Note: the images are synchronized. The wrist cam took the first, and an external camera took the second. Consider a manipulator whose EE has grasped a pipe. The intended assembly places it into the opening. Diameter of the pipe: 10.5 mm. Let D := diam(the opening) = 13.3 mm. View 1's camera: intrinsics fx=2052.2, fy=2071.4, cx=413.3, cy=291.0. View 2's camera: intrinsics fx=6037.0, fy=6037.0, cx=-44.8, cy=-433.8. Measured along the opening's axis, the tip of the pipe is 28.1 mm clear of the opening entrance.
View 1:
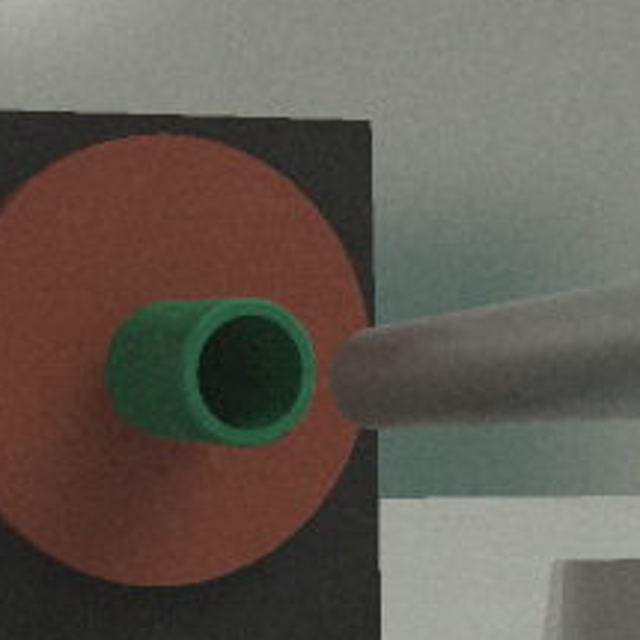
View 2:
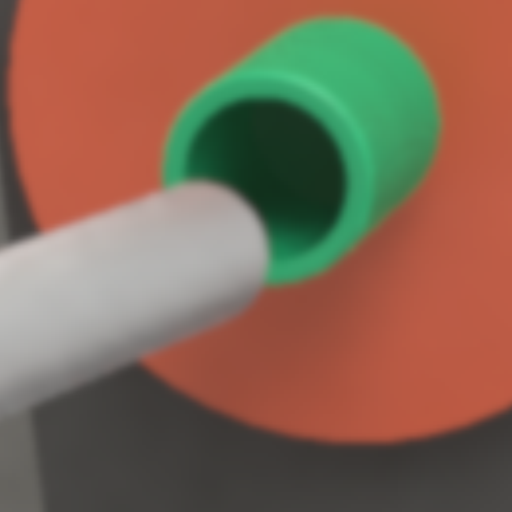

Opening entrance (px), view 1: (250, 372)
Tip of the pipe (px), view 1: (377, 378)
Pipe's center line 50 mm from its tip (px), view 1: (582, 355)
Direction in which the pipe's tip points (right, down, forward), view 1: [-0.35, 0.08, 0.93]
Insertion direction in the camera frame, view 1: [-0.47, 0.02, 0.88]
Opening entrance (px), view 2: (265, 179)
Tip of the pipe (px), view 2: (201, 253)
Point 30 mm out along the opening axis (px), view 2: (168, 258)
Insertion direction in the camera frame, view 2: [0.29, -0.10, 0.95]
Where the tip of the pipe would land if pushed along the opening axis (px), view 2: (290, 179)
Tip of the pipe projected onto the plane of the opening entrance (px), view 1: (266, 373)
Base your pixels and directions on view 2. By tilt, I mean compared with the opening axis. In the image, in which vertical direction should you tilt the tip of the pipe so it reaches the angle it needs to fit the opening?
Up
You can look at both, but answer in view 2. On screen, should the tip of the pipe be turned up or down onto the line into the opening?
up
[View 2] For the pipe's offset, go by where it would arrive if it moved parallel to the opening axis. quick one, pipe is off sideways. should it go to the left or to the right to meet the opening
to the left
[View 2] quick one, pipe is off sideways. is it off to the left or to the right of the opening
to the right
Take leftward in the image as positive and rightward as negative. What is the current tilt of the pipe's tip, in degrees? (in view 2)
-8°
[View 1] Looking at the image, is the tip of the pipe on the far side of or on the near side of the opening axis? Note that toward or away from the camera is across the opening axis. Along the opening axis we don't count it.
Far side
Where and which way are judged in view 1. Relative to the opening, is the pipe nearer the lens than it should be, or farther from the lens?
Farther
